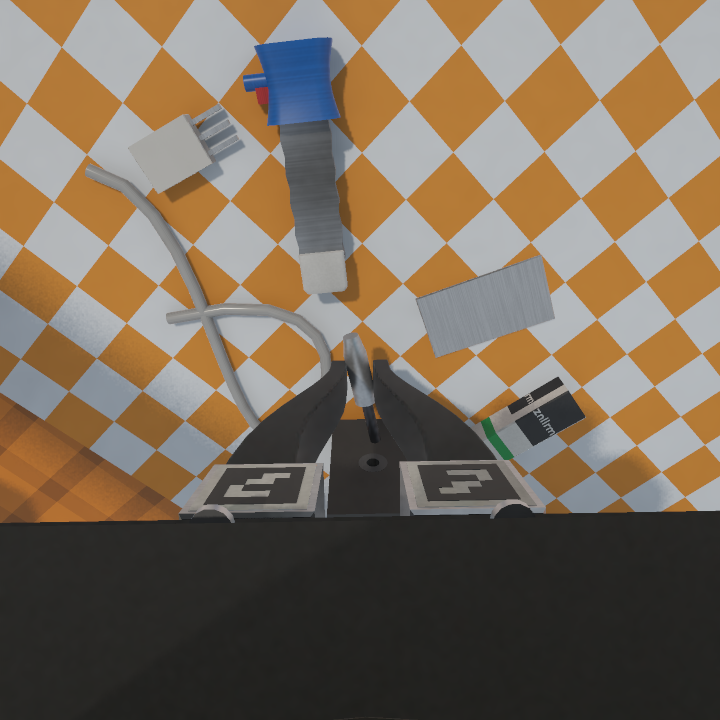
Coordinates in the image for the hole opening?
(373, 462)
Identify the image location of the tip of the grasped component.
(375, 441)
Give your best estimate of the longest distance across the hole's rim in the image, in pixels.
13
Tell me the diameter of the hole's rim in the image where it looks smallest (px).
8
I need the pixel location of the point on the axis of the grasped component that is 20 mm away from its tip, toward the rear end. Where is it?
(365, 396)
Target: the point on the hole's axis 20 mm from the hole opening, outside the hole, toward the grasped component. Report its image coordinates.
(372, 417)
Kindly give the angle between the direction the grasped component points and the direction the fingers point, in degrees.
74
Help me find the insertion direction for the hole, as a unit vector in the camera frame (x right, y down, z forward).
[0.01, 0.89, 0.46]
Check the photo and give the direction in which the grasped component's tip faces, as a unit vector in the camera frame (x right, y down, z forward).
[0.21, 0.87, 0.44]
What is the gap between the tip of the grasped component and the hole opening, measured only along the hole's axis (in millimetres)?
6.1
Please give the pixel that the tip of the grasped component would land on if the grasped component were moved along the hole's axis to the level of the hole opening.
(375, 454)
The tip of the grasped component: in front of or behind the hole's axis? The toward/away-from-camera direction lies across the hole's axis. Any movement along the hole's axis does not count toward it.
behind
